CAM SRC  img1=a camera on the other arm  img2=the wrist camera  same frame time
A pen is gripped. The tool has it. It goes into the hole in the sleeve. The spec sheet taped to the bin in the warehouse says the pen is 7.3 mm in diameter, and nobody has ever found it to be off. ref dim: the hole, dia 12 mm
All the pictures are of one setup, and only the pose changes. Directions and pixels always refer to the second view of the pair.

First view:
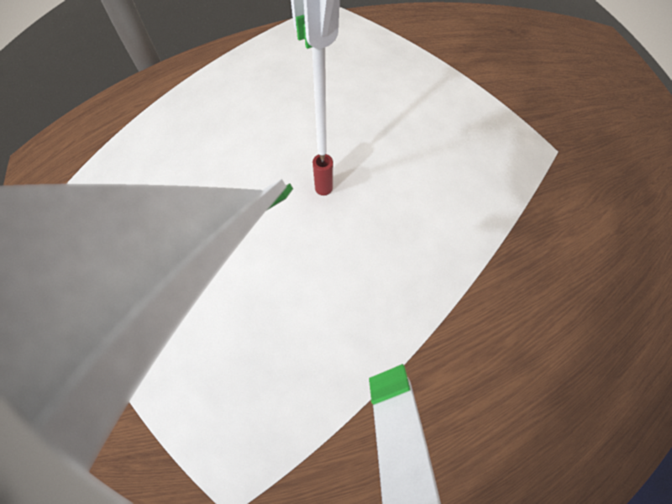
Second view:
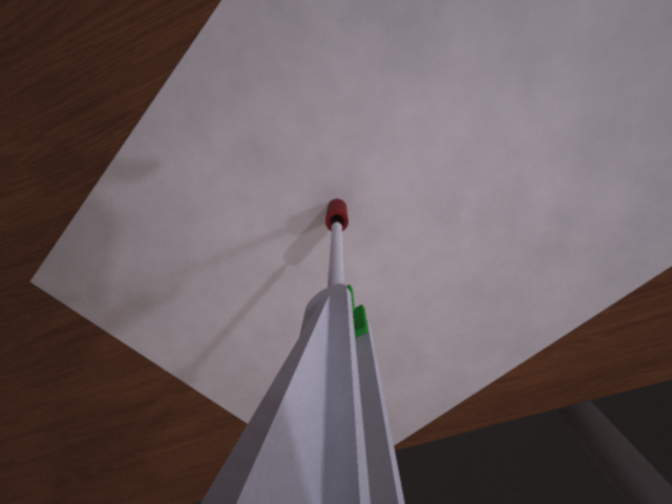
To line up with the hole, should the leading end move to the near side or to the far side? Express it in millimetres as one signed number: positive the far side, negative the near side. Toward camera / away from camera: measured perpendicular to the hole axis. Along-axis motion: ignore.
0

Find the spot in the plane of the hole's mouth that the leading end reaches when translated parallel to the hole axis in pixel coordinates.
(336, 221)

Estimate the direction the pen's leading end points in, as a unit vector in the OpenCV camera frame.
[0.01, -0.36, 0.93]

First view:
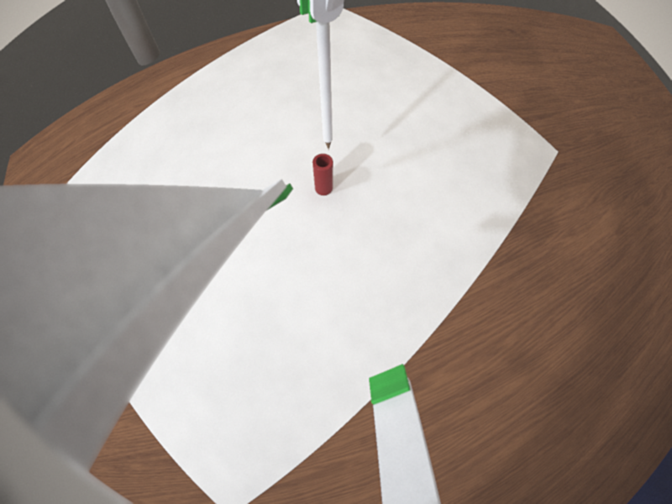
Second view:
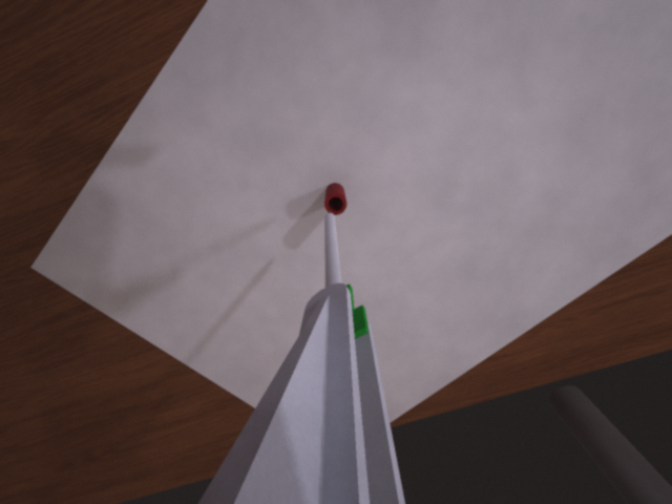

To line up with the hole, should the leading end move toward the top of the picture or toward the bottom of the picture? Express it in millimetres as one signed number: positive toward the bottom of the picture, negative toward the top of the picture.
-3

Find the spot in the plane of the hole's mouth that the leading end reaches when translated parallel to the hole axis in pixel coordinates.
(329, 207)

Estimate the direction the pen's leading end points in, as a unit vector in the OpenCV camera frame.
[-0.04, -0.42, 0.91]

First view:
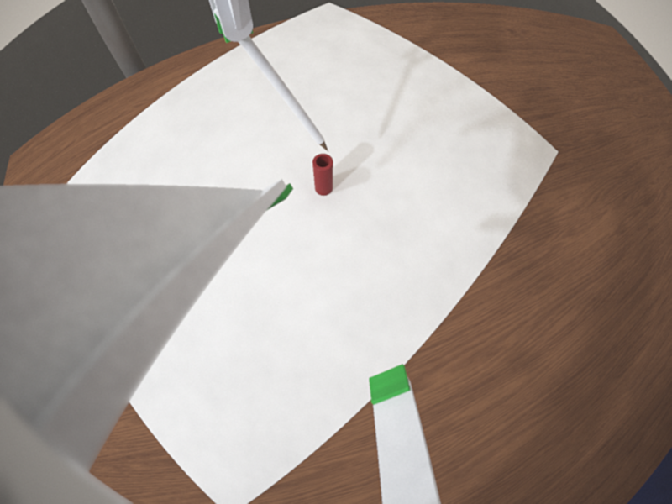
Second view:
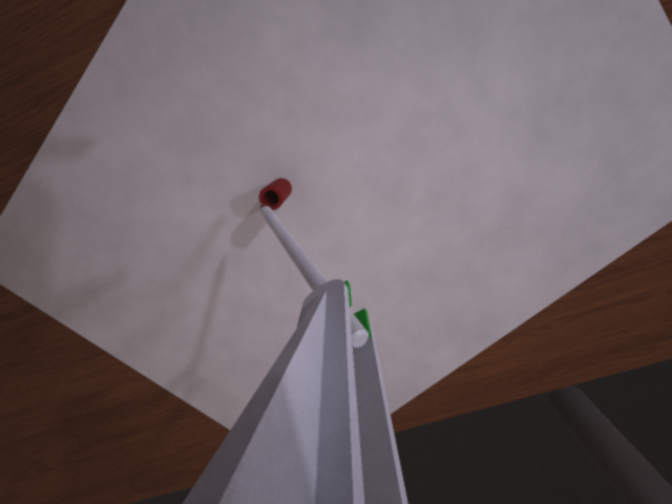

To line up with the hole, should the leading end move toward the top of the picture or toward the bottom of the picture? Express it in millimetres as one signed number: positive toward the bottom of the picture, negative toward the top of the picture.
-2

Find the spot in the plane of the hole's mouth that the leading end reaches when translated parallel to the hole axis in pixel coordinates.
(264, 201)

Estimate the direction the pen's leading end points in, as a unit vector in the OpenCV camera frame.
[-0.42, -0.43, 0.80]

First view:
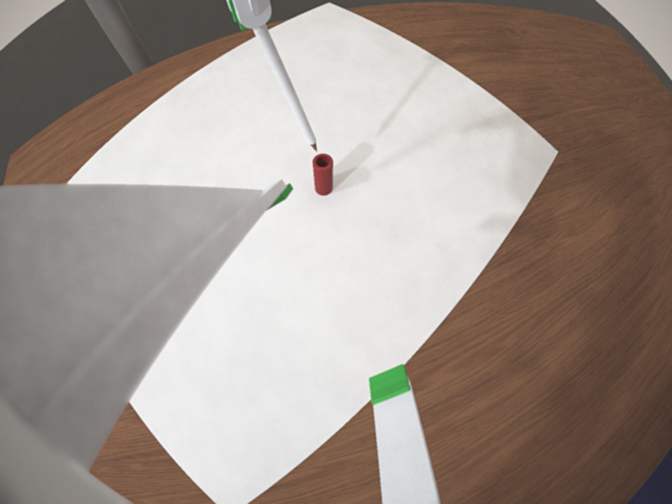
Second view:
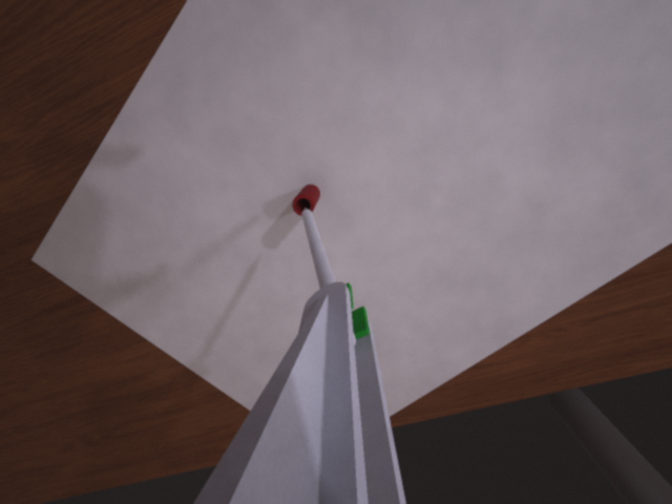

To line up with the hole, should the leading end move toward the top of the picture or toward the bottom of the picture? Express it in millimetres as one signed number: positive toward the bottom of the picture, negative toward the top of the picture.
2

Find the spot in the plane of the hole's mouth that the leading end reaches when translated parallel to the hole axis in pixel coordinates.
(308, 202)

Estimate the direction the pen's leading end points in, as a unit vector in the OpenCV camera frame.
[-0.18, -0.43, 0.88]

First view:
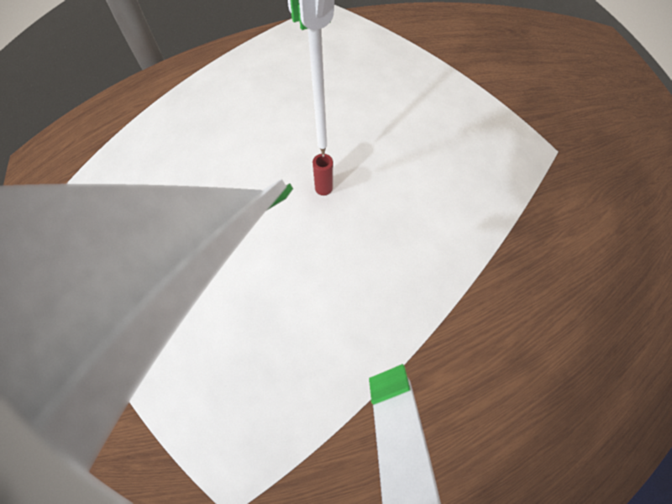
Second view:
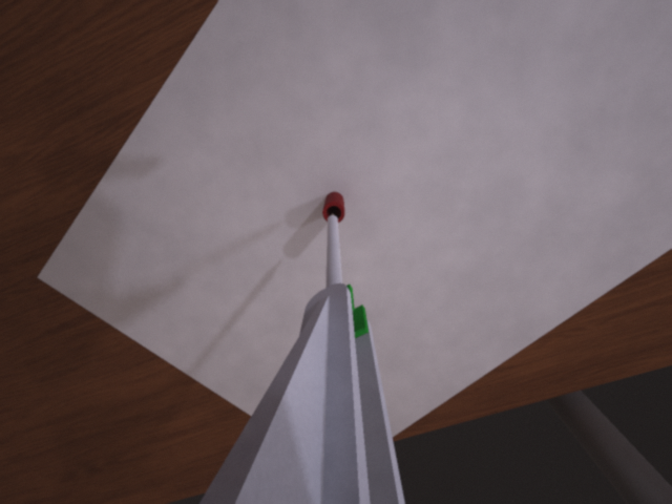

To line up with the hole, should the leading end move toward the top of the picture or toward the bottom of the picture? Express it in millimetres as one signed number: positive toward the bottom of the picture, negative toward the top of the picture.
1

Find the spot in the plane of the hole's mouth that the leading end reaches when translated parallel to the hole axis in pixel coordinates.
(332, 211)

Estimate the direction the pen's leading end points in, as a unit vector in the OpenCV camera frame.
[-0.02, -0.40, 0.91]

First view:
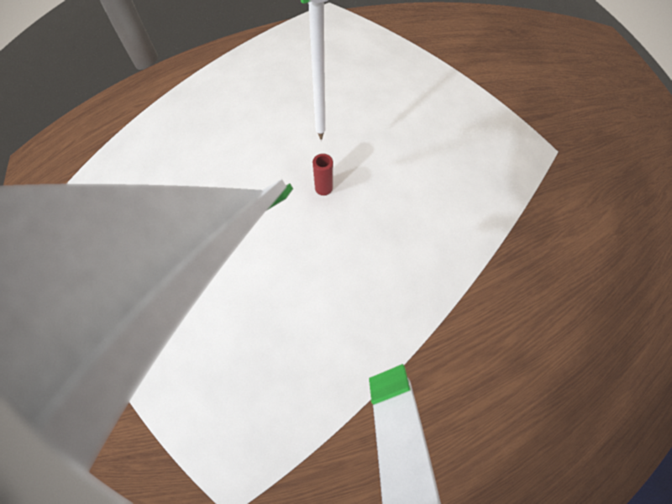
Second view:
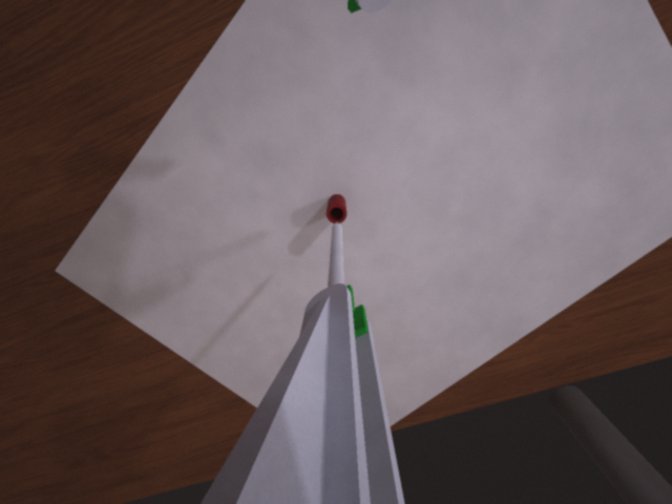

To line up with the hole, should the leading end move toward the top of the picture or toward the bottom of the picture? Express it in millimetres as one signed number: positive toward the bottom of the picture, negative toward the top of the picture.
0

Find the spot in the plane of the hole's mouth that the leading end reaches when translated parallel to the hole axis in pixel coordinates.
(337, 213)

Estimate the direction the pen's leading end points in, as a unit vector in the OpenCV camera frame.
[0.01, -0.36, 0.93]
